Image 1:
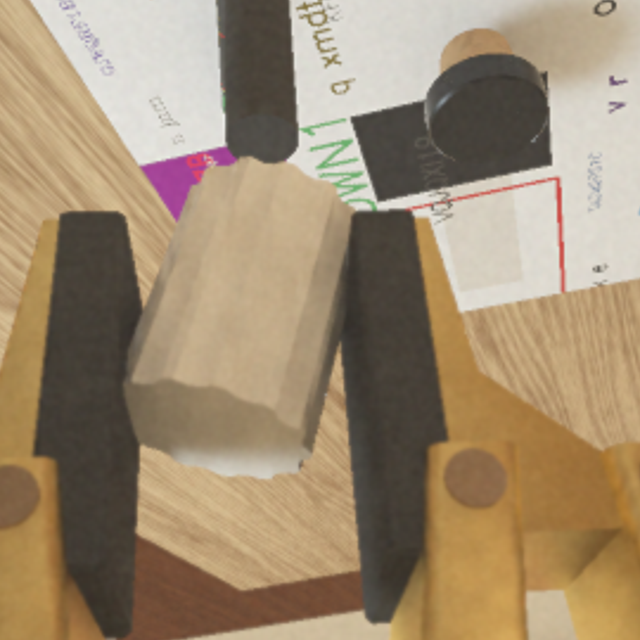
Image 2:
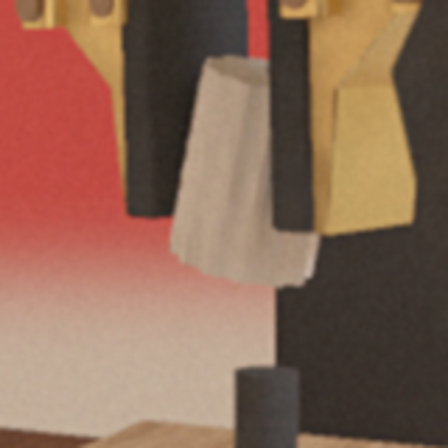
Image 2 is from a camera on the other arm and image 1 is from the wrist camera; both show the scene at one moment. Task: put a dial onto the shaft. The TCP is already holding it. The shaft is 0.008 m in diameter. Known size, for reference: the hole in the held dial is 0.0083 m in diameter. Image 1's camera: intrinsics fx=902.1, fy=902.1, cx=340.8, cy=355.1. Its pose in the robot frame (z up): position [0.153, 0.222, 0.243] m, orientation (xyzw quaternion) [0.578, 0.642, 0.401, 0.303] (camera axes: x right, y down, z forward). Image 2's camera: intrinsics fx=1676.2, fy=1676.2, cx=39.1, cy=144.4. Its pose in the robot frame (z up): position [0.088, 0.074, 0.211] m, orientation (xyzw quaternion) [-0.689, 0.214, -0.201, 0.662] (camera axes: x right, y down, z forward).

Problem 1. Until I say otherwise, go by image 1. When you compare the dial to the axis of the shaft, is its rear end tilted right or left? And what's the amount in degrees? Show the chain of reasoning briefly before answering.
Leading end at [276, 221]
20 mm back along its center line: [221, 397]
If it were straight, that would be at [285, 403]
The difference has a component of 63.6 px left
At about 11.56 px/mm, that's 63.6 / 11.56 = 5.5 mm
Its rear end leans asin(5.5 / 20) = 16° that way, so its leading end points right
Final answer: Left, 16°

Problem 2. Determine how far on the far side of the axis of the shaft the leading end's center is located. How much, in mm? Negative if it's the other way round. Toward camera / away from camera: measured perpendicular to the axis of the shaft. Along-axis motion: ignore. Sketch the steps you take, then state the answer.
Image 1: leading end at [276, 221], shaft at [262, 141]
Image 2: leading end at [239, 260], shaft at [265, 371]
Let g be the gap along the axis, d the offset away from image 1's camera, and s the offset to the right in image 1
s ≈ 1.1 mm
In image 1 it looks 7.7 mm out along the axis: 0.73 g + 0.68 d = 7.7
In image 2 it looks 13.4 mm out along the axis: 0.98 g + 0.13 d + 0.12 s = 13.4
Solving: g = 14.0 mm, d = -3.7 mm
Final answer: -3.7
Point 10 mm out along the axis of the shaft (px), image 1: [265, 213]
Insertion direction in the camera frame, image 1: [-0.07, -0.87, 0.49]
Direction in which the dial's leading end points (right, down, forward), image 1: [0.20, -0.84, 0.51]
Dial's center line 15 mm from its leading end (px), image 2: [263, 143]
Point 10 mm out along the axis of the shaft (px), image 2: [265, 290]
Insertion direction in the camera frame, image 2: [0.01, 1.00, 0.04]
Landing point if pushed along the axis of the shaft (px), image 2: [239, 373]
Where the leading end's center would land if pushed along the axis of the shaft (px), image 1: [271, 117]

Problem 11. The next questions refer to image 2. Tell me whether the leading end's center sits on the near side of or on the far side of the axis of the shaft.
Near side

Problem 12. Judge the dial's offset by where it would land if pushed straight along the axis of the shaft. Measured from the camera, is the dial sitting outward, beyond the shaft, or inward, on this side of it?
Inward
